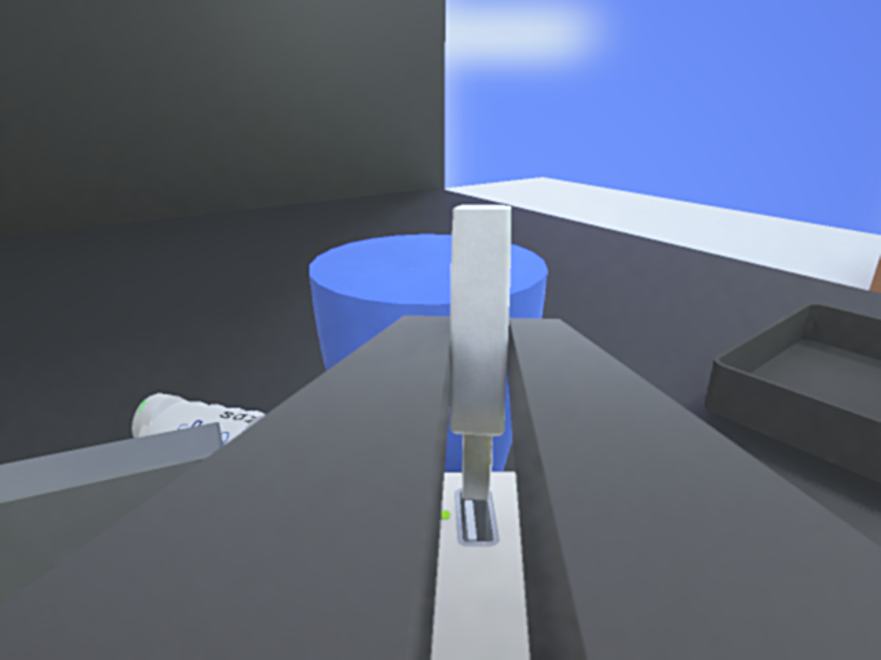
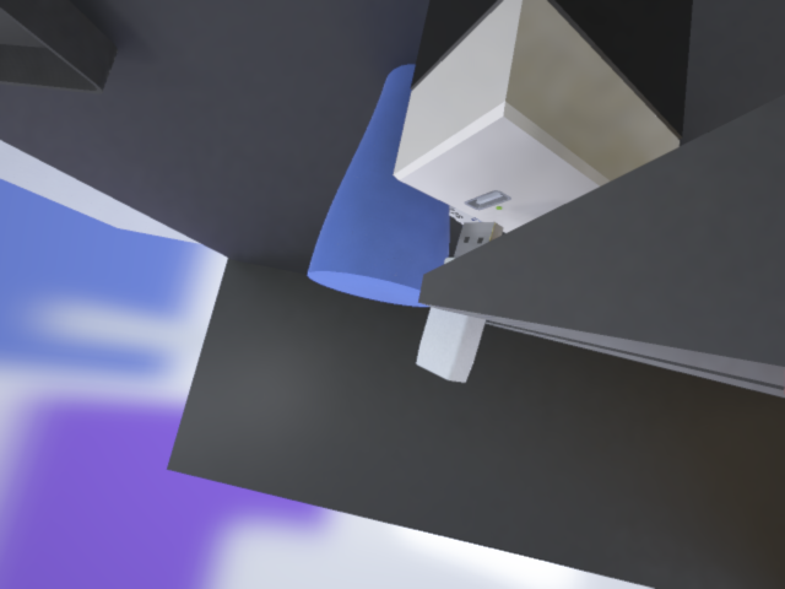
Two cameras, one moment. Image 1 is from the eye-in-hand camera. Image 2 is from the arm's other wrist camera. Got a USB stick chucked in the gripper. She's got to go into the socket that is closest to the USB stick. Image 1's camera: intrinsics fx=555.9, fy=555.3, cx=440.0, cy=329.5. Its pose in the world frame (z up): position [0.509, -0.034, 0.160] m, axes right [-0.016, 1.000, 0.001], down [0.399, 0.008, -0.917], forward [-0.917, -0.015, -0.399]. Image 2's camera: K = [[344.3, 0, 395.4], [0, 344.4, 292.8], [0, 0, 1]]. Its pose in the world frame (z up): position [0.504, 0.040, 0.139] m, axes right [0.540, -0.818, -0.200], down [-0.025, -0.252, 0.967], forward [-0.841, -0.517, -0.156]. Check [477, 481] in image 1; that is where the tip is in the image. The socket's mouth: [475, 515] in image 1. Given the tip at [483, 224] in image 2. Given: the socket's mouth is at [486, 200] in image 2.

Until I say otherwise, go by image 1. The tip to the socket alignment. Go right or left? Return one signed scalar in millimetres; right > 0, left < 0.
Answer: 0
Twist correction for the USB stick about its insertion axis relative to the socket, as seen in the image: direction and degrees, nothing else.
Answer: counterclockwise 8°
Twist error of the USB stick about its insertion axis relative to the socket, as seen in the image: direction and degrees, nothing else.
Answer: clockwise 8°
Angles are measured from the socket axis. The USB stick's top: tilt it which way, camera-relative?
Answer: Toward the camera.
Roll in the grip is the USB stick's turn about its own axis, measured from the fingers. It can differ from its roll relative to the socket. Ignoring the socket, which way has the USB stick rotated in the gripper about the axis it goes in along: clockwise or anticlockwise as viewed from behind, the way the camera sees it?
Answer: clockwise
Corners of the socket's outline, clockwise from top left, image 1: [459, 491], [486, 491], [494, 541], [463, 542]
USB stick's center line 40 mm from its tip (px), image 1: [483, 246]
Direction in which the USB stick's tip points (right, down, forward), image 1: [0.00, 0.97, 0.25]
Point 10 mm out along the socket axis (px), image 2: [481, 231]
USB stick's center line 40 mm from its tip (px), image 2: [445, 353]
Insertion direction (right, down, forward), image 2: [0.20, -0.97, 0.16]
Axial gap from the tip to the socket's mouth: 8 mm
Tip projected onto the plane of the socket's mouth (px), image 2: [487, 200]
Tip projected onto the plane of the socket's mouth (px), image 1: [476, 516]
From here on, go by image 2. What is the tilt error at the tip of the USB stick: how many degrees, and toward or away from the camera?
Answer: 7° toward the camera
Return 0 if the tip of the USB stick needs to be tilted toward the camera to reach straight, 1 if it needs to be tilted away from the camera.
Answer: 1
